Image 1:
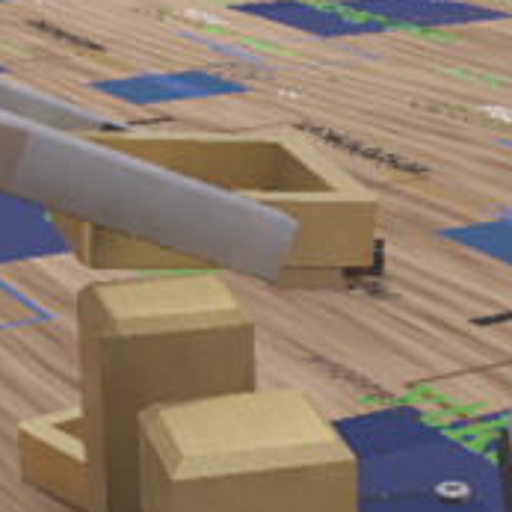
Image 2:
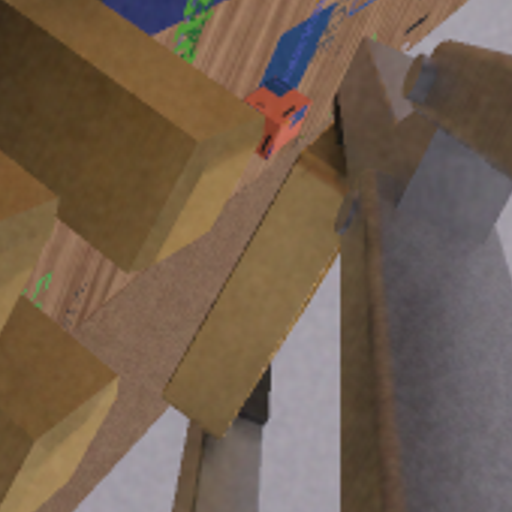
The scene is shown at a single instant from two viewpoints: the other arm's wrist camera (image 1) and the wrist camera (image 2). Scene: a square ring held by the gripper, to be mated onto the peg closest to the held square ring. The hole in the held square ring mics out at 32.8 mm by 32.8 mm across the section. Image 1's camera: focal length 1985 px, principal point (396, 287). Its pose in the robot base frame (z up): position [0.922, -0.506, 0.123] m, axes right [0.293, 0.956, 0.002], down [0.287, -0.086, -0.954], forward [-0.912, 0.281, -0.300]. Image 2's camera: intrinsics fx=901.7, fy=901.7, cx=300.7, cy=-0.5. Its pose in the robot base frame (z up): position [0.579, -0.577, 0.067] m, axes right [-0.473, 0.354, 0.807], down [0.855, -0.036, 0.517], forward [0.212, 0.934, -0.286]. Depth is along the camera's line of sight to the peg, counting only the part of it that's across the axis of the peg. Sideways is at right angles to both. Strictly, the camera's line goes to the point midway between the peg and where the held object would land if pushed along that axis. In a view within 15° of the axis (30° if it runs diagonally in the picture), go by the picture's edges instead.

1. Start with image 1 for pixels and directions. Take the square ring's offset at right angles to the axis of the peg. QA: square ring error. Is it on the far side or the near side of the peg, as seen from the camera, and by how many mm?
Far side, 1.0 mm
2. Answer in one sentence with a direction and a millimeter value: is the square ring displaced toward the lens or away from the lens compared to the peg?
It is displaced 1.0 mm away from the lens.
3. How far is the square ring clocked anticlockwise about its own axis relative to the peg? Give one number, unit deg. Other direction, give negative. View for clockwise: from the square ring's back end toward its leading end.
2
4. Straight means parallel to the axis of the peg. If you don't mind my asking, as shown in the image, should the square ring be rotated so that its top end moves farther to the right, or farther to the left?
Its top end should move 5° farther to the left.
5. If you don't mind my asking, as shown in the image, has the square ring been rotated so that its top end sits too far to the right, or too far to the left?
Its top end sits 5° too far to the right.
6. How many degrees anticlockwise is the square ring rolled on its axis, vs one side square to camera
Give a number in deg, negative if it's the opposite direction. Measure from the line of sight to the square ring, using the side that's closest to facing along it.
15
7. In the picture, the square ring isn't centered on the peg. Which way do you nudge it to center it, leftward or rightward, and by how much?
Leftward, 5.4 mm
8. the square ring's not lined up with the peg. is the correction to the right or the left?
to the left
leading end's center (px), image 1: (196, 229)
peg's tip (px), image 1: (162, 294)
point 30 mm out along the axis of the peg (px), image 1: (155, 98)
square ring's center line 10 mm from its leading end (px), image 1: (201, 164)
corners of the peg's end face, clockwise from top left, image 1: (90, 282), (211, 271), (237, 307), (110, 319)
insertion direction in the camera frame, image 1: [0.00, 0.95, 0.30]
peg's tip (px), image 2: (210, 197)
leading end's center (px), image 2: (276, 225)
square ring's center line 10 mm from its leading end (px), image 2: (330, 263)
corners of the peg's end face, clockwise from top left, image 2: (210, 159), (263, 135), (210, 230), (150, 266)
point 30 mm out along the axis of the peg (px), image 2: (375, 320)
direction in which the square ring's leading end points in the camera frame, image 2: [-0.84, -0.51, 0.19]
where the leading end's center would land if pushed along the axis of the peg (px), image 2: (226, 189)
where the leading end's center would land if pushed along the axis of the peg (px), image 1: (198, 291)
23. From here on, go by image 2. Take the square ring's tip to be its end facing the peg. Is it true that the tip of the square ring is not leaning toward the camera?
No
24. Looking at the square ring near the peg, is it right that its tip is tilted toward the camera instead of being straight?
Yes
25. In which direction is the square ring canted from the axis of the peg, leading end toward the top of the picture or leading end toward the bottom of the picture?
down
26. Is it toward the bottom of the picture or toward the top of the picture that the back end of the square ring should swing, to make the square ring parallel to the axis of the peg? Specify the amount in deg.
2 degrees down
